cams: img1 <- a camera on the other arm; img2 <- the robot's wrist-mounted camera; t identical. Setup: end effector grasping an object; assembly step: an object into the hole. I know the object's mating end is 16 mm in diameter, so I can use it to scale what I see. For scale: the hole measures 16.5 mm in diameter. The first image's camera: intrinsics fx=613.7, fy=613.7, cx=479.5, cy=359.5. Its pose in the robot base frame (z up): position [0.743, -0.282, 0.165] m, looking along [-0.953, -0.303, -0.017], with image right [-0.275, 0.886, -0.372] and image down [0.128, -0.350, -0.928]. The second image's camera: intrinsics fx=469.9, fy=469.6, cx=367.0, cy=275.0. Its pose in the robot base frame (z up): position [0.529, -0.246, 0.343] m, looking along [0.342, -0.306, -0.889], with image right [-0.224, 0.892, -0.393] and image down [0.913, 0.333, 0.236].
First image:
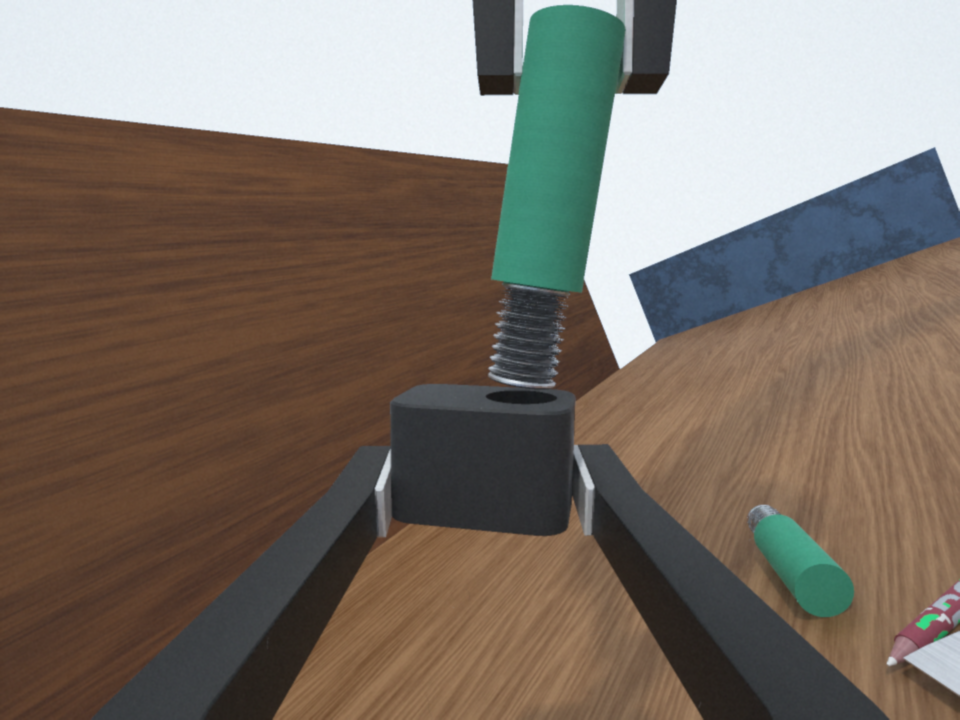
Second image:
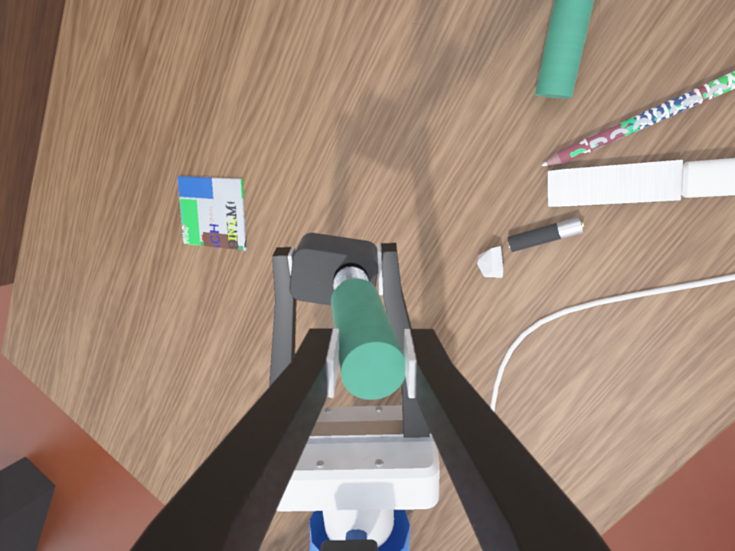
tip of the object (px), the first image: (521, 382)
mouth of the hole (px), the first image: (521, 396)
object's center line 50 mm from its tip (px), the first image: (556, 158)
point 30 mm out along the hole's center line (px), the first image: (523, 265)
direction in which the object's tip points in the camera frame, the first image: [-0.14, 0.98, 0.14]
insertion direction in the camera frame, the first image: [-0.01, 0.99, 0.14]
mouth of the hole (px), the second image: (351, 279)
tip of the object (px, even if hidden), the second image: (350, 282)
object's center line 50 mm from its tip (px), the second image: (363, 331)
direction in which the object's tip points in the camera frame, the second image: [-0.13, -0.34, 0.93]
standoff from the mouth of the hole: 3.4 mm
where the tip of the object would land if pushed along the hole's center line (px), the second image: (350, 279)
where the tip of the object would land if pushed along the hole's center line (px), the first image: (520, 396)

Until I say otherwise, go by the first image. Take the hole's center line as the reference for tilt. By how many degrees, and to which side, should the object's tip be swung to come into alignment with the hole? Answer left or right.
7.6 degrees, right

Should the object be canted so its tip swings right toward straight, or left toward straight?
Right
